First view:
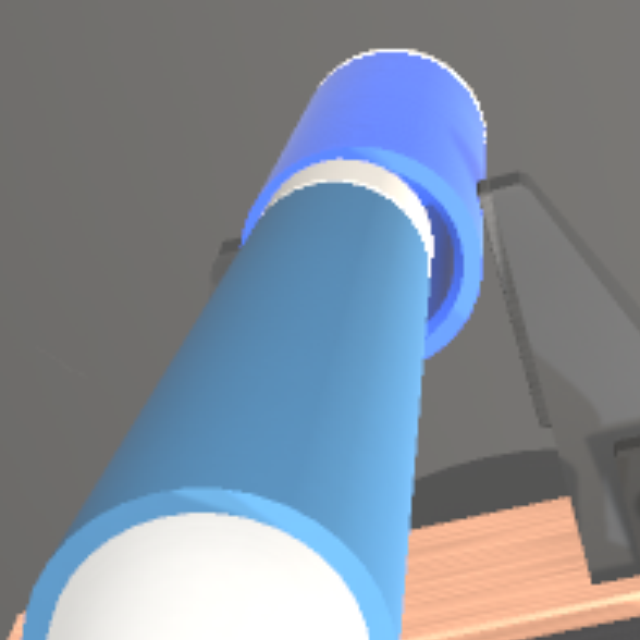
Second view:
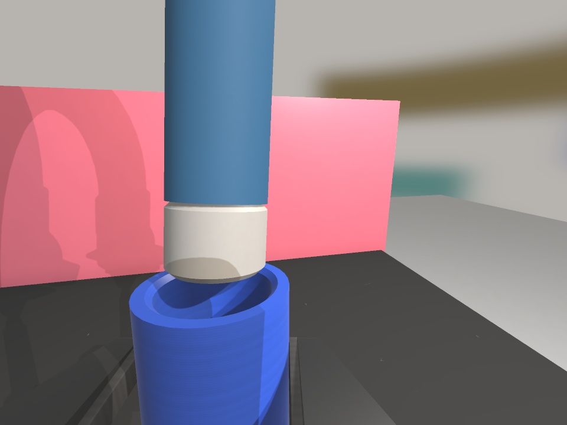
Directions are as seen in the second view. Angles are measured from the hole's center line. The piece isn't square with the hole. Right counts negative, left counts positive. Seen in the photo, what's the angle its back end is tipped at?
-4°
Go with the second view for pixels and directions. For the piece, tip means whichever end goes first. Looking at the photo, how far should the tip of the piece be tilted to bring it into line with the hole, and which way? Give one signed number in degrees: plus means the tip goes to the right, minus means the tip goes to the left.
4°
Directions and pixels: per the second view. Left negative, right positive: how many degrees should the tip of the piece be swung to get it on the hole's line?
4°
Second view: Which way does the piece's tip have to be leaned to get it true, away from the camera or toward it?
Away
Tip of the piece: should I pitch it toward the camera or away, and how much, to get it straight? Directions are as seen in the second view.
Away, 4°
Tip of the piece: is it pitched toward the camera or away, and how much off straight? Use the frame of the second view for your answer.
Toward, 4°
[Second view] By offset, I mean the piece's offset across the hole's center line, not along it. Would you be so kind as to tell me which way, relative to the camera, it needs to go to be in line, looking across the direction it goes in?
Toward the camera
